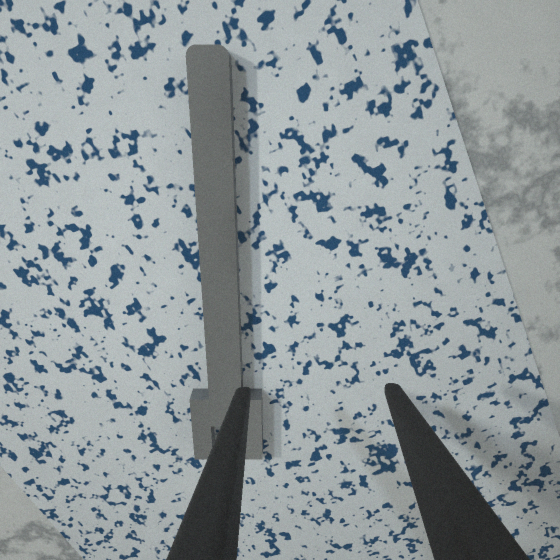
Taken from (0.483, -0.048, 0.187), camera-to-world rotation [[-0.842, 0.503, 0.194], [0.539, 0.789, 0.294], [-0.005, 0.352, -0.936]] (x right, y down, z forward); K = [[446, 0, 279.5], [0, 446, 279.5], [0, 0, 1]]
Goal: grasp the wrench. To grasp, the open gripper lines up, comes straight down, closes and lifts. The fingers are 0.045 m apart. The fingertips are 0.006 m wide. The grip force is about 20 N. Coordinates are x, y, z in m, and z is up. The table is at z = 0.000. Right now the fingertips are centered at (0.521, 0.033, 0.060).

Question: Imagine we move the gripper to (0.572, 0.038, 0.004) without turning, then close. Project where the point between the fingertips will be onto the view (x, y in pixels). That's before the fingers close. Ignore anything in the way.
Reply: (222, 379)

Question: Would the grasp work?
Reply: Yes

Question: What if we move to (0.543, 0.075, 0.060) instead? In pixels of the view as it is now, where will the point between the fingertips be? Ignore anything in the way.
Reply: (324, 499)

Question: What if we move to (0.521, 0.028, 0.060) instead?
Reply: (310, 381)
